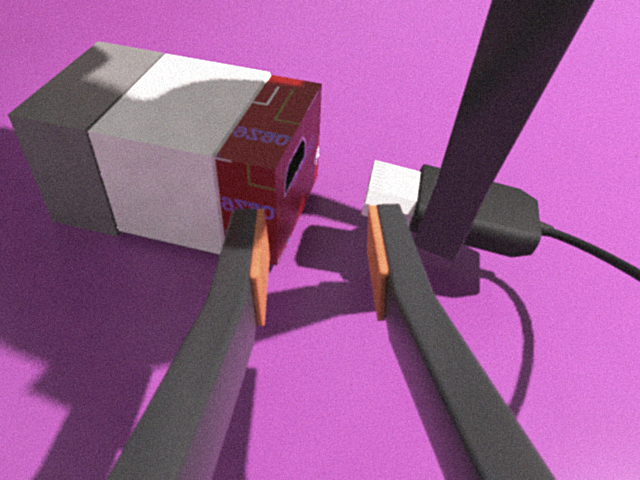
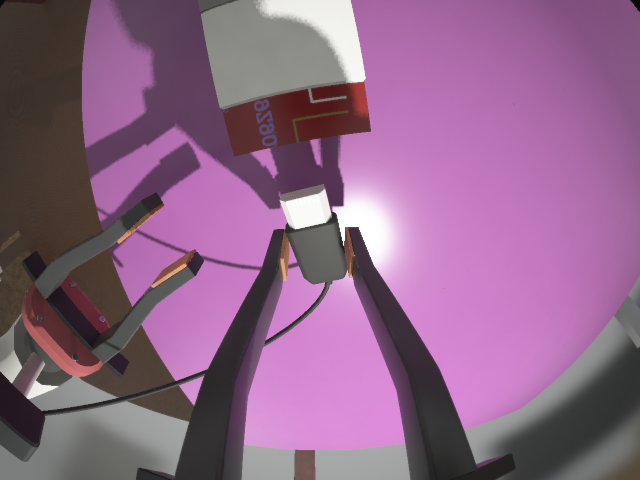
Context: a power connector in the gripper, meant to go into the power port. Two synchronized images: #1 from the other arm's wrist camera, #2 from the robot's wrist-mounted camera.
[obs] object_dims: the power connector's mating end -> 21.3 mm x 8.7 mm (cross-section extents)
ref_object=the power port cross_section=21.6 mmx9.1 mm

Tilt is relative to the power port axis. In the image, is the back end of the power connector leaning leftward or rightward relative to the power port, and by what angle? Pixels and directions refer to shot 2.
Rightward, 5°
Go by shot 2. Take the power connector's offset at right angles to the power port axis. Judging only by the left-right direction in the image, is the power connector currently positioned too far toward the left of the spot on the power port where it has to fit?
No
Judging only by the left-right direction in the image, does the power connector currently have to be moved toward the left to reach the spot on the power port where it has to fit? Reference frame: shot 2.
Yes
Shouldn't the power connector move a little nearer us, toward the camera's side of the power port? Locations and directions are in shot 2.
Yes
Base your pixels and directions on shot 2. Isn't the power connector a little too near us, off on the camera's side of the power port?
No
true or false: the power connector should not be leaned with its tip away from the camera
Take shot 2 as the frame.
false
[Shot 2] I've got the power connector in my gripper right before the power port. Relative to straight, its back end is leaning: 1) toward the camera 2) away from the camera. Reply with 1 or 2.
2
